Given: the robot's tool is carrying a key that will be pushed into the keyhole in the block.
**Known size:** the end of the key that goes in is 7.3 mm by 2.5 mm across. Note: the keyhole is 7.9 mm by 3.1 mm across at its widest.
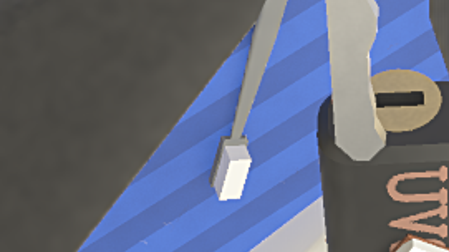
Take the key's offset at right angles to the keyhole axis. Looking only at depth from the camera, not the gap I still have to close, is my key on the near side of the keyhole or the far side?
It's on the near side.
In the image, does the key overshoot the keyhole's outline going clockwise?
Yes.
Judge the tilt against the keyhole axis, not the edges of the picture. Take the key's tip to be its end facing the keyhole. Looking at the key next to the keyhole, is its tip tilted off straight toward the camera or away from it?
Its tip is tilted off toward the camera.
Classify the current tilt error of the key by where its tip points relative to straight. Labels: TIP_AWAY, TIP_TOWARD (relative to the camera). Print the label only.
TIP_TOWARD
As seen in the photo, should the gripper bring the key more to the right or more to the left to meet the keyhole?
It should bring it more to the right.
